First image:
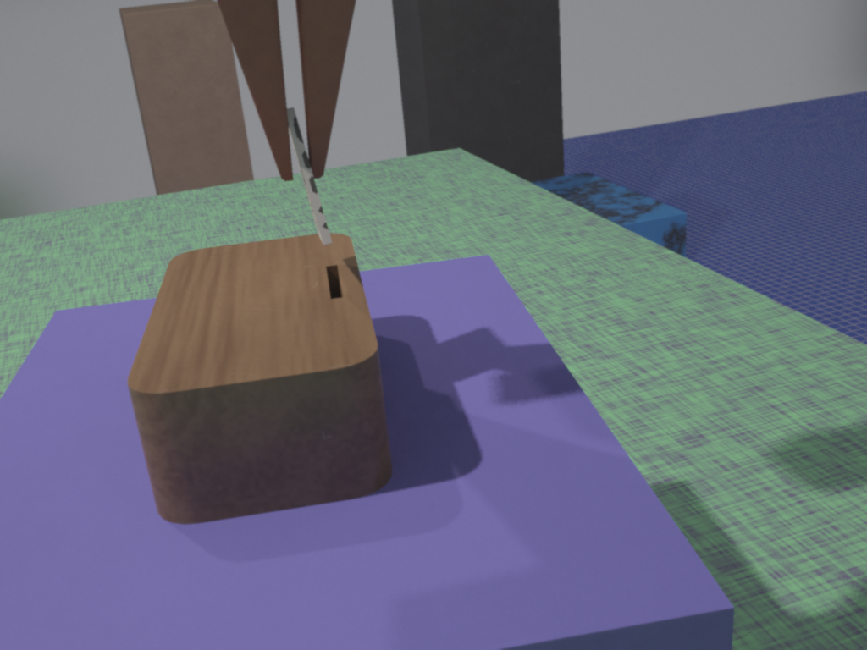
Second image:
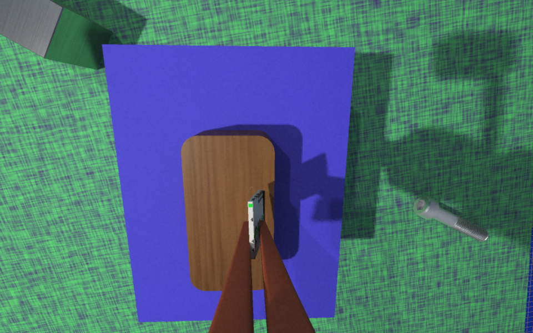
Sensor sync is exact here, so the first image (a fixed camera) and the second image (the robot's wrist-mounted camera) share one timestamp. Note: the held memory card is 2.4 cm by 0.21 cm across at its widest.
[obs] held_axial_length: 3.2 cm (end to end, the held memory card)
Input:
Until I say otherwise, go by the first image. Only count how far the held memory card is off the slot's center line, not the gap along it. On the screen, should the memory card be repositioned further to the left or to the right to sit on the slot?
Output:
It should be repositioned further to the right.
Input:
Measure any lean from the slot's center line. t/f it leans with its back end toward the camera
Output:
false
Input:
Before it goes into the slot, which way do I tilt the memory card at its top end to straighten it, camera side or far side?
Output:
Camera side
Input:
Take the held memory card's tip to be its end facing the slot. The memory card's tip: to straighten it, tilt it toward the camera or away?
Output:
Away, by 9.6°.
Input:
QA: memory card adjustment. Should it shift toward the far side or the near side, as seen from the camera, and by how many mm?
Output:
Near side, 4 mm
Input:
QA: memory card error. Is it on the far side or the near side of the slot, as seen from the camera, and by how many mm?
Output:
Far side, 4 mm
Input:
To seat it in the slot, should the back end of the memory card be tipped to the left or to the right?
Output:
right
